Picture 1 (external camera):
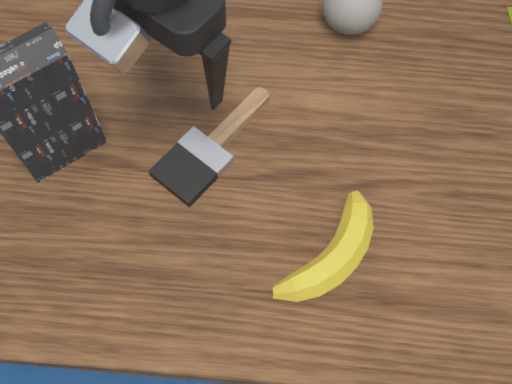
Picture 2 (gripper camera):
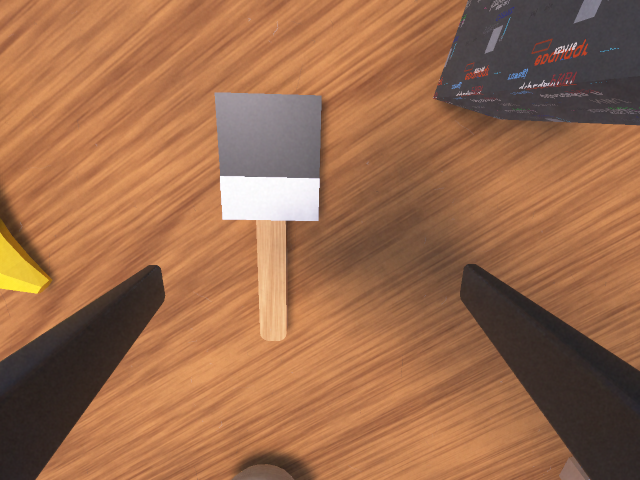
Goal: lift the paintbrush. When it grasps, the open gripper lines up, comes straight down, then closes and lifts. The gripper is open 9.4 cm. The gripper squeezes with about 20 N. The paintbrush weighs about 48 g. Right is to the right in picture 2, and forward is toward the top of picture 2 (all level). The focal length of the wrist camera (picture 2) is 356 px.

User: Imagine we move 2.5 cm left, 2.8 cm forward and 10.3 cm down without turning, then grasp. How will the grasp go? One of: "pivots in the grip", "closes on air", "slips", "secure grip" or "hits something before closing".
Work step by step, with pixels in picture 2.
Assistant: Open fingertips: [183, 154] and [352, 154]
Their height above the table: 1.7 cm
Way in: clear.
Between the pads: nothing. They close 0.5 cm short of it.
Answer: closes on air

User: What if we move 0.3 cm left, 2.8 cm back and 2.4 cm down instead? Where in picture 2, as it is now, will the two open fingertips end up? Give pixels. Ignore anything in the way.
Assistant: [189, 318] and [421, 317]

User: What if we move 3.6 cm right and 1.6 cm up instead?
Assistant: [274, 308] and [615, 306]
